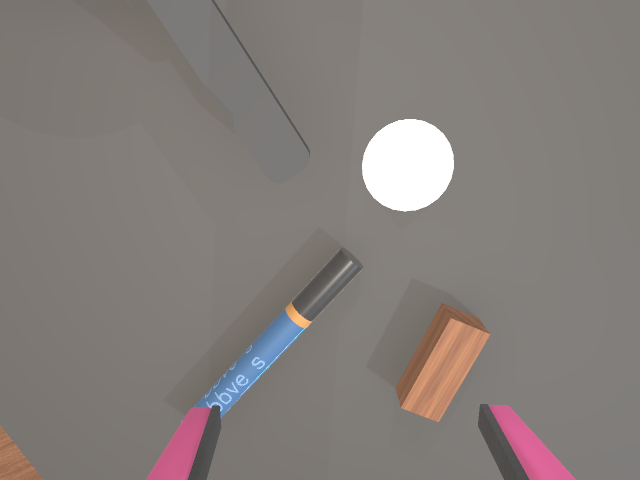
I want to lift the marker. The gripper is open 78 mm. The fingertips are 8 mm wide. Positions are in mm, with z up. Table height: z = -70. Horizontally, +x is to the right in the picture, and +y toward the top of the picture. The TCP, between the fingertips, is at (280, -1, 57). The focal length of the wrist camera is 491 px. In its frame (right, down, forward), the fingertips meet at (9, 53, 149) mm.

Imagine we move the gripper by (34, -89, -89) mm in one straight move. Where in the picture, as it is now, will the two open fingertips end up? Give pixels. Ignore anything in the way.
(326, 453) and (473, 452)

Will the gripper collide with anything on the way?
No
